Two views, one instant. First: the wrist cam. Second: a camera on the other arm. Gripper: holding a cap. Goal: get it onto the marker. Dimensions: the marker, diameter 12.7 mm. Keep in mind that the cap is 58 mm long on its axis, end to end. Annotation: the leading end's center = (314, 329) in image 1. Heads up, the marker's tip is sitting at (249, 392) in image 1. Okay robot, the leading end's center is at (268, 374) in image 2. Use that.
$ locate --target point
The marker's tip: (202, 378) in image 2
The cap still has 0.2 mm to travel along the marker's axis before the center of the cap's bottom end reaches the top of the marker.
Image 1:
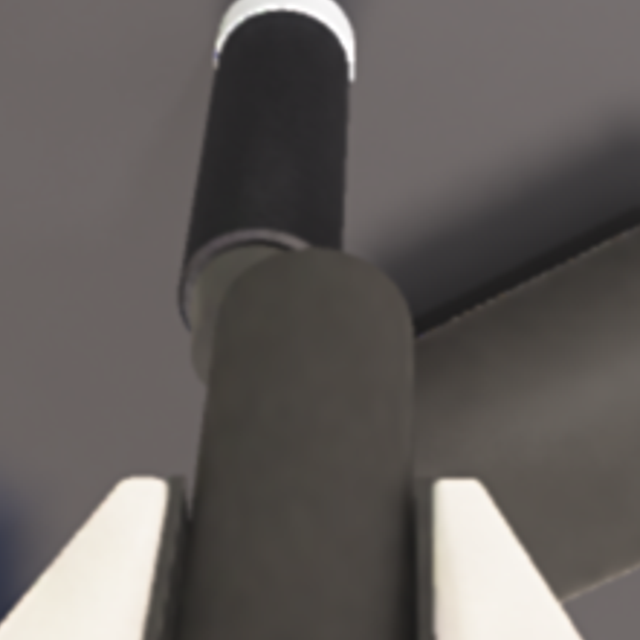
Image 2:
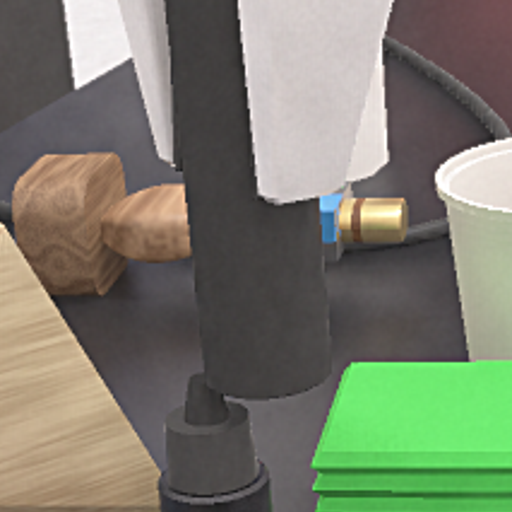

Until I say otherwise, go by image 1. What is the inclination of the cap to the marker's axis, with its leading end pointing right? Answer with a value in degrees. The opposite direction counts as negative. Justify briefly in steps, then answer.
Leading end at (314, 329)
30 mm back along its center line: (300, 558)
If it were straight, that would be at (300, 558)
The difference has a component of 0.0 px left
At about 13.48 px/mm, that's 0.0 / 13.48 = 0.0 mm
Its back end leans asin(0.0 / 30) = 0° that way
=> 0
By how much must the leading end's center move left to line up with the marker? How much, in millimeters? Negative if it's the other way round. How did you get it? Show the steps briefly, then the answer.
Leading end at (314, 329), marker at (249, 392)
Gap along the axis ≈ 0.2 mm
Pushed straight on, it lands at (314, 328)
Its miss has a component of 58.9 px right
Scale that way ≈ 11.41 px/mm
Offset = 58.9 / 11.41 = 5.2 mm
=> 5.2
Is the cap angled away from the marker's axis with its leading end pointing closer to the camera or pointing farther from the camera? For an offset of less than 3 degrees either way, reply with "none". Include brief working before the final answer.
If it were straight, the cap would be seen about 34° from end-on
It's seen about 34° from end-on
Its back end leans 34 - 34 = 0°
=> none
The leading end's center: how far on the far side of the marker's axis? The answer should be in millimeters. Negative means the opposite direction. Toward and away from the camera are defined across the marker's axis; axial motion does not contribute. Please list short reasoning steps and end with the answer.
Image 1: leading end at (314, 329), marker at (249, 392)
Image 2: leading end at (268, 374), marker at (202, 378)
Let g be the gap along the axis, d the offset away from image 1's camera, and s the offset to the right in image 1
s ≈ 5.2 mm
In image 1 it looks -5.9 mm out along the axis: 0.59 g + 0.81 d - 0.02 s = -5.9
In image 2 it looks -0.5 mm out along the axis: 0.92 g - 0.16 d - 0.35 s = -0.5
Solving: g = 0.2 mm, d = -7.3 mm
=> -7.3
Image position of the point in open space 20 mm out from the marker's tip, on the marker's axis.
(234, 540)
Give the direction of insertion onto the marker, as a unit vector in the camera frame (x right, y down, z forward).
[-0.02, -0.48, 0.88]
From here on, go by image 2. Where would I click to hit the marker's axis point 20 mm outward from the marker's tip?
(187, 234)
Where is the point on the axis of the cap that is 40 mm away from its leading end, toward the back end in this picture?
(241, 76)
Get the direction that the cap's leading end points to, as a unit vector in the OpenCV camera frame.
[0.08, 0.90, 0.44]
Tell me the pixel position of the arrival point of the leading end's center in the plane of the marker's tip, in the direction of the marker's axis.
(268, 375)
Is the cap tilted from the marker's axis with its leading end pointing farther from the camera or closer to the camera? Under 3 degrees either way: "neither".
neither
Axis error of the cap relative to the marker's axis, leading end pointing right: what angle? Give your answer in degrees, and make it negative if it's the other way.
0
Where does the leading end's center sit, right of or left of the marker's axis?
Right
